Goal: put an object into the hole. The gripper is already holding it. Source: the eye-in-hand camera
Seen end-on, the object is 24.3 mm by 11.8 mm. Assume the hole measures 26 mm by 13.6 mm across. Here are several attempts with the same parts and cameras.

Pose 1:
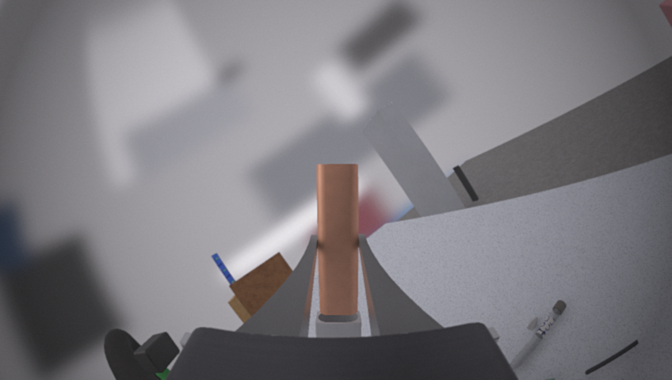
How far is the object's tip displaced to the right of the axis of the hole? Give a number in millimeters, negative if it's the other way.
0.4

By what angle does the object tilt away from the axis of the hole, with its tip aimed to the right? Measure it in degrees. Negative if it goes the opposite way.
0

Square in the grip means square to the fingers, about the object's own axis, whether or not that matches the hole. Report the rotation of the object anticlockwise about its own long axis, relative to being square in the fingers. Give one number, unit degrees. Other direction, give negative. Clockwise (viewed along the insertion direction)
0
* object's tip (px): (338, 310)
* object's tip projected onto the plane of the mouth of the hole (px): (338, 317)
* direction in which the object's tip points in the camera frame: [0.01, 1.00, 0.03]
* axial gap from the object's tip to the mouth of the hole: 4.9 mm

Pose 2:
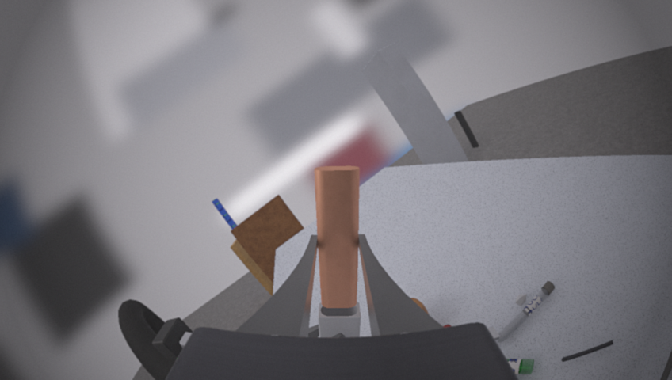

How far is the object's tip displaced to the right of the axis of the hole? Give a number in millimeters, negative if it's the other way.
0.0

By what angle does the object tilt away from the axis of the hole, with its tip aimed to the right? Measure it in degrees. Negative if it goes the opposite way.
0

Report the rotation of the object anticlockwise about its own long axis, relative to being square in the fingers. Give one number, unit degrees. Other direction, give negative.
0
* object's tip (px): (339, 302)
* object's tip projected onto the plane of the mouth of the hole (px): (339, 309)
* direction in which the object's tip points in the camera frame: [0.02, 0.96, 0.27]
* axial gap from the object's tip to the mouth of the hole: 7.2 mm

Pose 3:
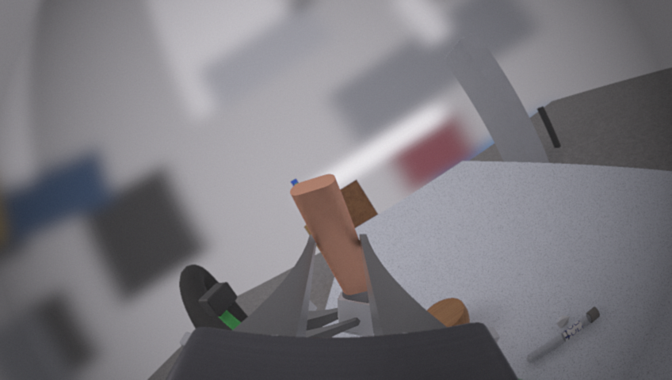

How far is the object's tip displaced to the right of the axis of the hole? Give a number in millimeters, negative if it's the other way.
-0.3

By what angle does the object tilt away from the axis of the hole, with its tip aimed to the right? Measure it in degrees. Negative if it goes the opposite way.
15

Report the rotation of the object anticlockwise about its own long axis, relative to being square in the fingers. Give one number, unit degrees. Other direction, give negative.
3
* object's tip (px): (358, 286)
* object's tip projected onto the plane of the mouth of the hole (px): (358, 295)
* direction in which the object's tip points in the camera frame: [0.31, 0.79, 0.53]
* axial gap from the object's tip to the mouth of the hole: 9.3 mm

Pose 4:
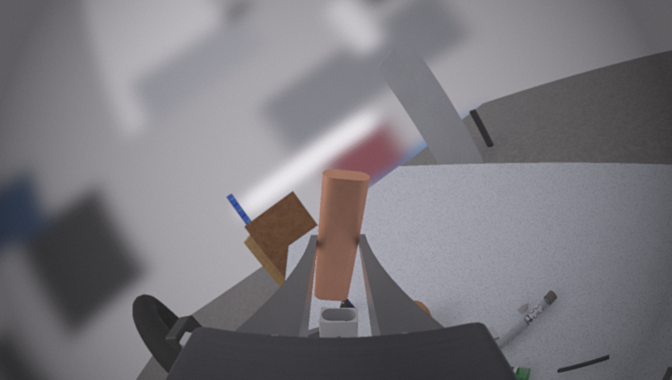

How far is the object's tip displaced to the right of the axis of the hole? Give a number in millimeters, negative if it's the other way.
-5.1

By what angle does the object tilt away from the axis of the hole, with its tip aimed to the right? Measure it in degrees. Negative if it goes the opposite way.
-6

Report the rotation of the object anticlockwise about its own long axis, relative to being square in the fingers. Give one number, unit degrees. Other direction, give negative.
-1
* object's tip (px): (331, 294)
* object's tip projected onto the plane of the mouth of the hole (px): (332, 313)
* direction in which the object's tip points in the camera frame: [-0.09, 0.89, 0.44]
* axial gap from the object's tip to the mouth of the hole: 20.2 mm

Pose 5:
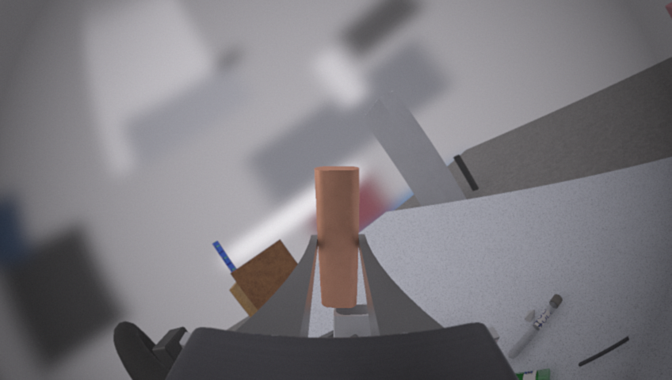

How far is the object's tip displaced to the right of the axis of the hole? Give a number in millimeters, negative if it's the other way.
-10.4

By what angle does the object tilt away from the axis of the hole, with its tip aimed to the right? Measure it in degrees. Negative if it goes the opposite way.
0

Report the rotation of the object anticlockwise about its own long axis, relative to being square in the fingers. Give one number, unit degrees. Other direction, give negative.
-4
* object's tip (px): (339, 302)
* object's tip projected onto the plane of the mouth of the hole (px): (339, 310)
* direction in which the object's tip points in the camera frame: [0.02, 0.96, 0.27]
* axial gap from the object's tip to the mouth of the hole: 7.1 mm

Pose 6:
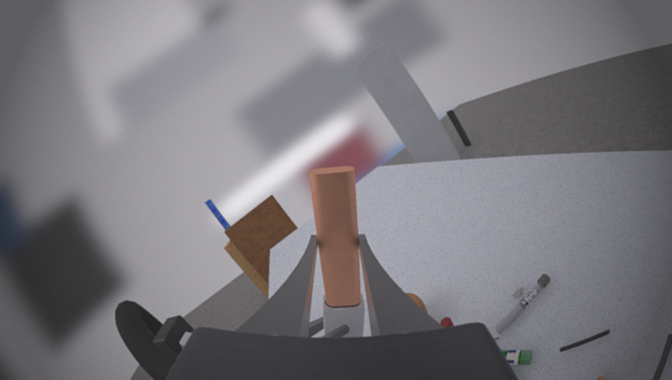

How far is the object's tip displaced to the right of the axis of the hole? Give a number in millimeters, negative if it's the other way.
0.1

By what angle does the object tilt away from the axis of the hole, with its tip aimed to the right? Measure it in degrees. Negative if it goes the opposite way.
4

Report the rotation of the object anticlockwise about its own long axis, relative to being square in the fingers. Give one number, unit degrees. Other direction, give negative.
0
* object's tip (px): (343, 299)
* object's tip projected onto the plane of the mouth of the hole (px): (343, 303)
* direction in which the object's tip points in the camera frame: [0.08, 0.94, 0.33]
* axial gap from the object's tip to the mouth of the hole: 3.3 mm

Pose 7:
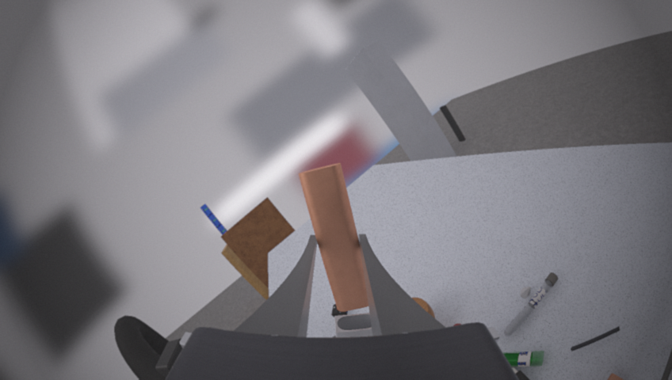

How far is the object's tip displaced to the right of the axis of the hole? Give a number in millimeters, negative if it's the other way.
-1.2

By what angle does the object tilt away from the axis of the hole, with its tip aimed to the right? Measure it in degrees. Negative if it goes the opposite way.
11

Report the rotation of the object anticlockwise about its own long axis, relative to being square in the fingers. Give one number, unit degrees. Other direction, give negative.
-1
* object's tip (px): (354, 304)
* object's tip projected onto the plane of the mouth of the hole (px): (354, 314)
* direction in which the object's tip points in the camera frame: [0.24, 0.96, 0.17]
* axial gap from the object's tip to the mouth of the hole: 9.6 mm

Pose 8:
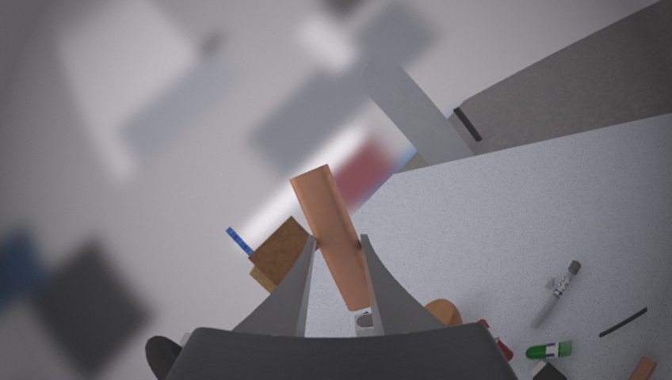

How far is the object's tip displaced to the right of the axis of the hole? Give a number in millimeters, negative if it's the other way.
-5.2

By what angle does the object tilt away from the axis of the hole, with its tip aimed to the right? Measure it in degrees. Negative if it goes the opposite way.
14

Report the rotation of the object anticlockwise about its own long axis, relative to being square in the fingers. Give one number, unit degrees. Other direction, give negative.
-7
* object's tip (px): (365, 303)
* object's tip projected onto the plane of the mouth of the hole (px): (367, 320)
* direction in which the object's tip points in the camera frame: [0.38, 0.92, 0.10]
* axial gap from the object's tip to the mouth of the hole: 16.1 mm
